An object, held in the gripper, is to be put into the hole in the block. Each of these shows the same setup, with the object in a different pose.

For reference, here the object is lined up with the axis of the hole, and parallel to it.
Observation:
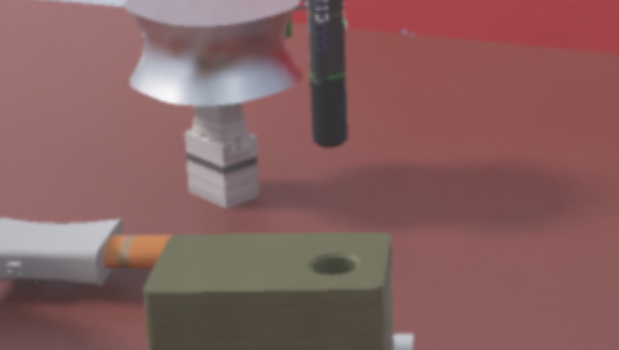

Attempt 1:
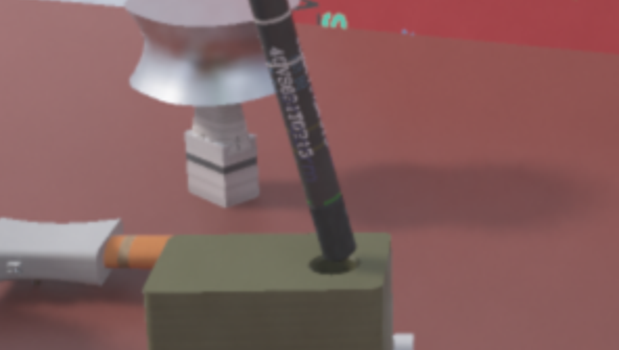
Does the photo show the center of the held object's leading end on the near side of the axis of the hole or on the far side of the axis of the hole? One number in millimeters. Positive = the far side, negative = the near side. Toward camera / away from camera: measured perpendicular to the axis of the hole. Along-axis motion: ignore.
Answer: +0.9

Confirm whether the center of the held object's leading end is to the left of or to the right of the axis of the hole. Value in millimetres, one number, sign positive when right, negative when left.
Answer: +1.3
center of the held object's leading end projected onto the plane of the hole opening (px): [340, 261]
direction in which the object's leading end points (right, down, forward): [0.13, 0.87, 0.47]
